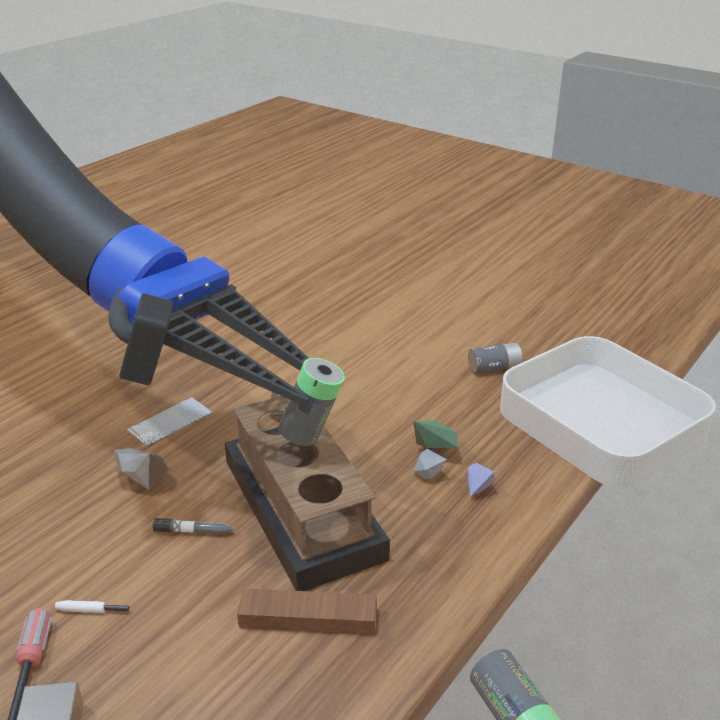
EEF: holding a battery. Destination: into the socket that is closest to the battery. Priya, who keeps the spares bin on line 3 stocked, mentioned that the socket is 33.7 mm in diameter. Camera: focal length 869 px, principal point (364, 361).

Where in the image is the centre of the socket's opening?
(297, 453)

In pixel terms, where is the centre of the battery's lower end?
(298, 432)

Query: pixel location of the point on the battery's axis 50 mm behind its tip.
(319, 382)

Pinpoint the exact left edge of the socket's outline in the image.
(276, 454)

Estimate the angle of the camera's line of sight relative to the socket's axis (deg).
51°

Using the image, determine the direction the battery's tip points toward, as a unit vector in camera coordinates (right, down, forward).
[-0.36, 0.79, 0.49]

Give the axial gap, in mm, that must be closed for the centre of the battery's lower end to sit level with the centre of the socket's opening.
20.8 mm

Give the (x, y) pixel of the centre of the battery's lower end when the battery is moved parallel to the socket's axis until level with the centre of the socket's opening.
(299, 452)

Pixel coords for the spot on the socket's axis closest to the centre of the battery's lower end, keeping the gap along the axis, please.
(296, 432)

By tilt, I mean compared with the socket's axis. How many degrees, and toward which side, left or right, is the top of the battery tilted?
21 degrees, right

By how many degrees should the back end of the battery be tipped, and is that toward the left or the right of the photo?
21°, toward the left.

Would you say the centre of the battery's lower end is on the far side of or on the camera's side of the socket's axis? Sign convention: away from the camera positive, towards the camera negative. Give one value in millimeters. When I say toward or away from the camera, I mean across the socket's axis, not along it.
0.1

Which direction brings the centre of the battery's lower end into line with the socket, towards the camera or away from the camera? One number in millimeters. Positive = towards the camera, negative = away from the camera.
0.1
